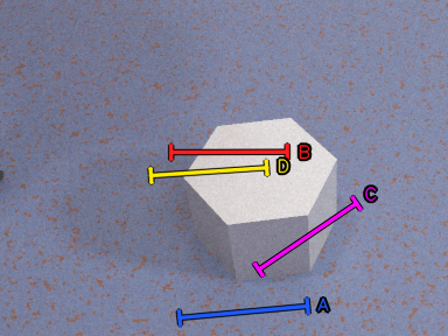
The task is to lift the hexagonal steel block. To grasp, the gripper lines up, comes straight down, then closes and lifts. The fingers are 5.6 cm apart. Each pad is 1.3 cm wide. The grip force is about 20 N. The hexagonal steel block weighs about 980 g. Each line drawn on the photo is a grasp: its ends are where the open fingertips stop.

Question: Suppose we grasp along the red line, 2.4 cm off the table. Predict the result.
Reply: A finger hits the hexagonal steel block on the way in.
